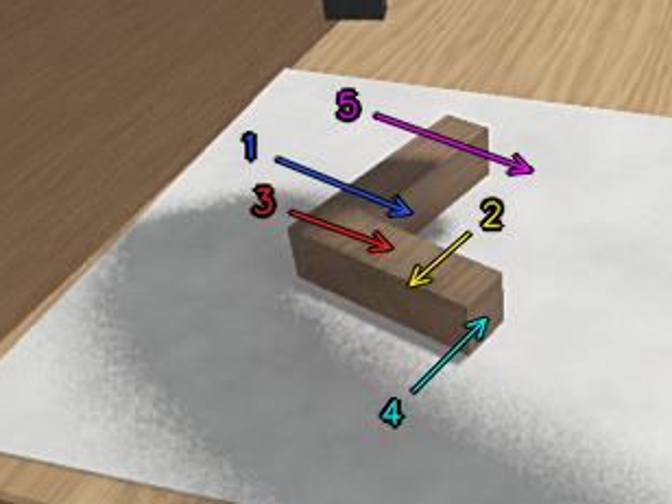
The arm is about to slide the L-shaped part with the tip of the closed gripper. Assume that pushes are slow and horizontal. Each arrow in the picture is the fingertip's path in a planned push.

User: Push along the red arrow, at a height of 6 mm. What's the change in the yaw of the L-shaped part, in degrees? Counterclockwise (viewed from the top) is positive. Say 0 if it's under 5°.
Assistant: 20

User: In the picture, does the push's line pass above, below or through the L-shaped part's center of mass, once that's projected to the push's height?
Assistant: Below it

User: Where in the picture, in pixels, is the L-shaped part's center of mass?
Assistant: (405, 228)

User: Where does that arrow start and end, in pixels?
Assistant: From (291, 212) to (389, 247)
